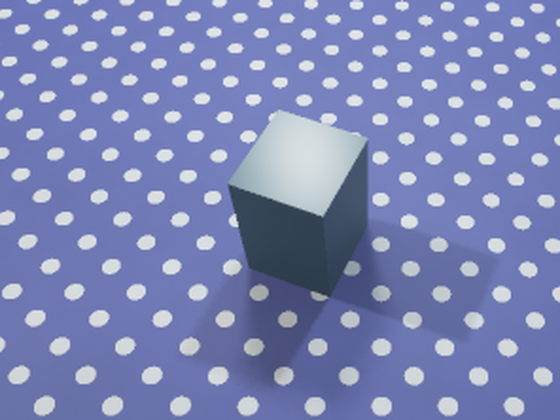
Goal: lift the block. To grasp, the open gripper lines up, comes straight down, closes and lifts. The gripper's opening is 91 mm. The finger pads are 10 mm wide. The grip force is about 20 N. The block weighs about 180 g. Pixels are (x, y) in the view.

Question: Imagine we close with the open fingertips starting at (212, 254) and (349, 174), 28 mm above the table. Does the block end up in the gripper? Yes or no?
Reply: Yes
